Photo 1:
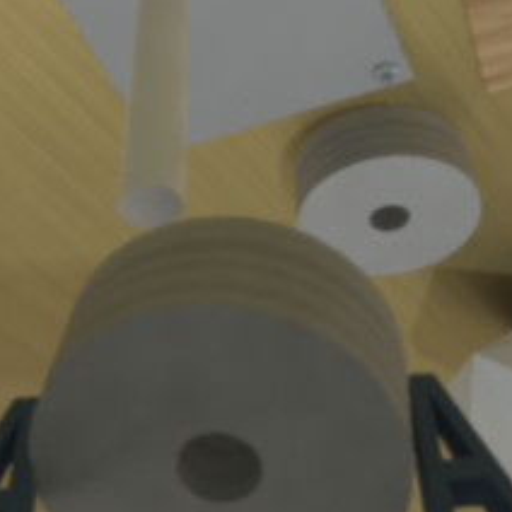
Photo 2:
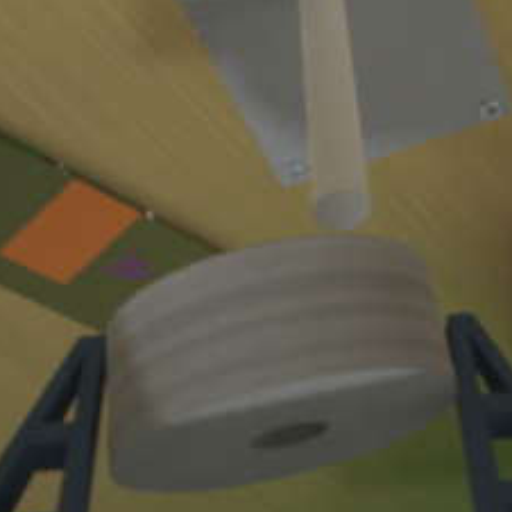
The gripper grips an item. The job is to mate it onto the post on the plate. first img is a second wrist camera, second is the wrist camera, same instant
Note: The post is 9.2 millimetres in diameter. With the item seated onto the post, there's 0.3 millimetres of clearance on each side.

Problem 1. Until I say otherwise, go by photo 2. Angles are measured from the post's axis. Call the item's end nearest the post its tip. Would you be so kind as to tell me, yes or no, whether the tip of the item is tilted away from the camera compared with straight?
No
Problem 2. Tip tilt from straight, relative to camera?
17° toward the camera.
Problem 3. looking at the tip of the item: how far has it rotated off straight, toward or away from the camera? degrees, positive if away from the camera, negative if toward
-17°
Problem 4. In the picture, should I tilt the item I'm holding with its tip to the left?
No
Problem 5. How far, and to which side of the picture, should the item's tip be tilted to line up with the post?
7° to the right
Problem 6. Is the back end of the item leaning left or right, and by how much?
Right, 7°
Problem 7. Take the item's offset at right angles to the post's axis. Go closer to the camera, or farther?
Farther.
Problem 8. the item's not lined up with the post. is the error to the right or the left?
to the left
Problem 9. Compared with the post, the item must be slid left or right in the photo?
Right
